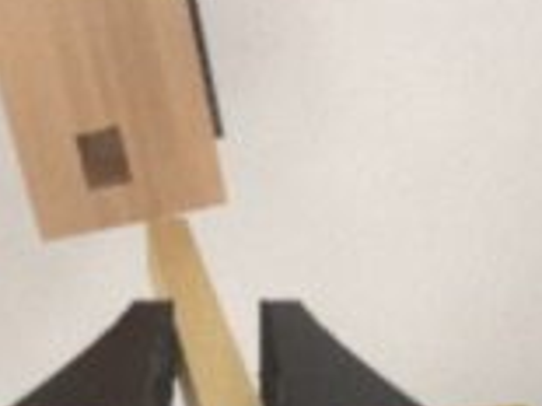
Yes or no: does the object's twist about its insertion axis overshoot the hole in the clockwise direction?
Yes

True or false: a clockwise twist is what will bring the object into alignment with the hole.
False

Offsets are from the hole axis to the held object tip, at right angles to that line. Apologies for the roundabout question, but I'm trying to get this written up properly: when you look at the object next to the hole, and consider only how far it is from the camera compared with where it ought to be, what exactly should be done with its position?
Move it closer to the camera

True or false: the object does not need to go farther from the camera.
True

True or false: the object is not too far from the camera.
False

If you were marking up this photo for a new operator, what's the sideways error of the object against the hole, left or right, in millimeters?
Right, 9.5 mm

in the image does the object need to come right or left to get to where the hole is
left

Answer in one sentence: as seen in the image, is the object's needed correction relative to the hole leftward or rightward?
Its needed correction is leftward.

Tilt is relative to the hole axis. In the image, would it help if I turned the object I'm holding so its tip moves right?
Yes

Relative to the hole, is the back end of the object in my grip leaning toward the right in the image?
Yes
